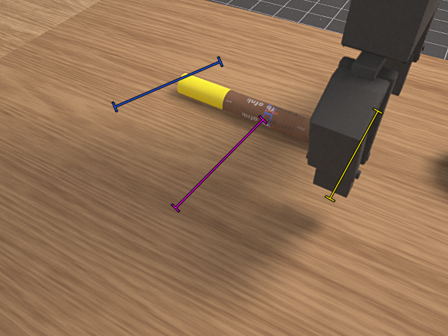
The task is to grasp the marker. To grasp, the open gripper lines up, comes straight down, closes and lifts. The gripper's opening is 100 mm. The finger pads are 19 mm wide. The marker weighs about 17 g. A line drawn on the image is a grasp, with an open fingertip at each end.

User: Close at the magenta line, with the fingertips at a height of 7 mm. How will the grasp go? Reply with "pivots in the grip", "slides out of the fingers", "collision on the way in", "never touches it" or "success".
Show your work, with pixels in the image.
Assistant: Open fingertips: (175, 208) and (263, 119)
Way in: a finger hits the marker at (256, 102).
Answer: collision on the way in
